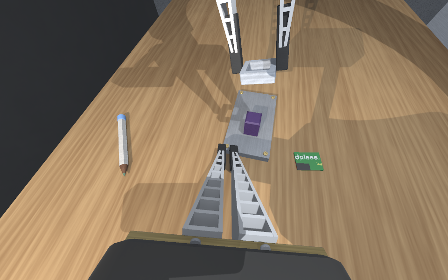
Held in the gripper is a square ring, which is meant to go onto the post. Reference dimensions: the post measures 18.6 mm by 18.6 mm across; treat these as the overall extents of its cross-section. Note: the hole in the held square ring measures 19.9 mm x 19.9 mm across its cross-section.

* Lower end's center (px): [259, 76]
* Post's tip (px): [253, 117]
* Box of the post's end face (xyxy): [246, 111, 260, 123]
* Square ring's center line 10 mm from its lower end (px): [258, 65]
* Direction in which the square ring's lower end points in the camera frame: [0.18, 0.72, 0.67]
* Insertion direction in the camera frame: [0.03, 0.51, 0.86]
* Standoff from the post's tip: 58.0 mm
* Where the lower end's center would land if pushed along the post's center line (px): [252, 116]
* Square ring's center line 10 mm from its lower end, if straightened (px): [261, 67]
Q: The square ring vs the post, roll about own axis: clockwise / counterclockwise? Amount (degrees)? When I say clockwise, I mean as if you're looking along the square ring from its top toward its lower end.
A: 0°
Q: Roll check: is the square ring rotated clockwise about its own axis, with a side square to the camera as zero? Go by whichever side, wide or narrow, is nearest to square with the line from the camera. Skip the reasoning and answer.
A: Yes
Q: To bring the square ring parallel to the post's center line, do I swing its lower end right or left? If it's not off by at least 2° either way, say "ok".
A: Left
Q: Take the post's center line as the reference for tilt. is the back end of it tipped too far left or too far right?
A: left
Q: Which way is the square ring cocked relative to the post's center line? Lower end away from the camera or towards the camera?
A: Towards
